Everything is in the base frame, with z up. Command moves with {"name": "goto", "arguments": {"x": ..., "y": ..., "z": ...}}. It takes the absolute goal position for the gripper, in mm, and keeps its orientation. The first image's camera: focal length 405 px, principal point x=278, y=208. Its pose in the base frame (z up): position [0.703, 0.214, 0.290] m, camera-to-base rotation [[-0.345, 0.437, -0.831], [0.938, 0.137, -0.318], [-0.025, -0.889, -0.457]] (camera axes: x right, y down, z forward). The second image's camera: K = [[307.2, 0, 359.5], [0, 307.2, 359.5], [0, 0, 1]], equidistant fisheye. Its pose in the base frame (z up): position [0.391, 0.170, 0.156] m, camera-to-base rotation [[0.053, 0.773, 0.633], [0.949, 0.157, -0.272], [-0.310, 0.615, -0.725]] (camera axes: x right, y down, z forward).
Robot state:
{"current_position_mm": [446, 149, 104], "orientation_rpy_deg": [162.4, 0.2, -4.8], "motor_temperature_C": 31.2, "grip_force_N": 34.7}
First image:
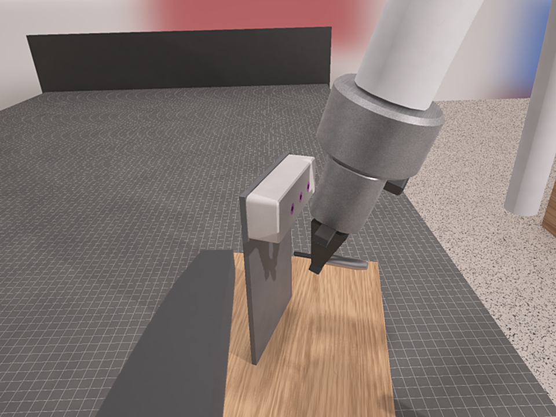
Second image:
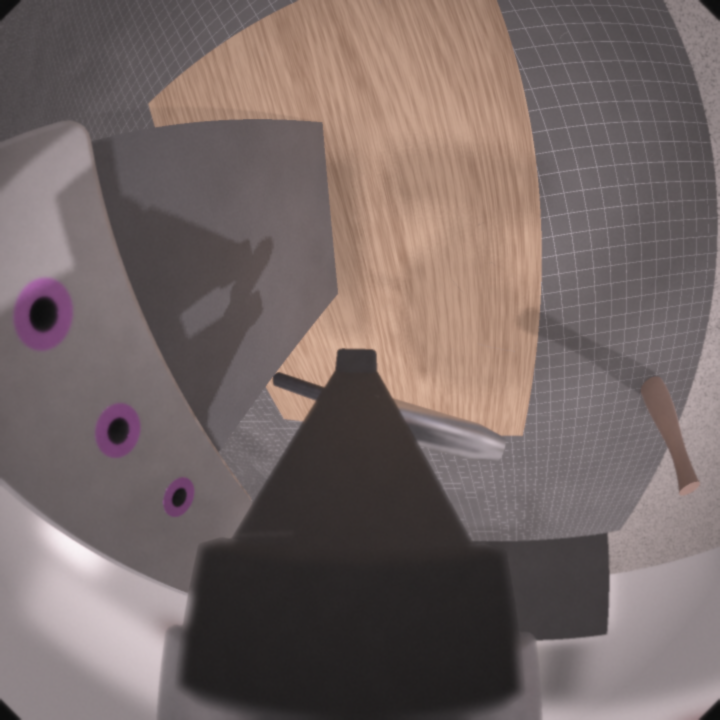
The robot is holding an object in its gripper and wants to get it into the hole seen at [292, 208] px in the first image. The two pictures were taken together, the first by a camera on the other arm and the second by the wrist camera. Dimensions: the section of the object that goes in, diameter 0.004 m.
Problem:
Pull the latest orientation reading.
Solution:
[162.4, 0.2, -4.8]
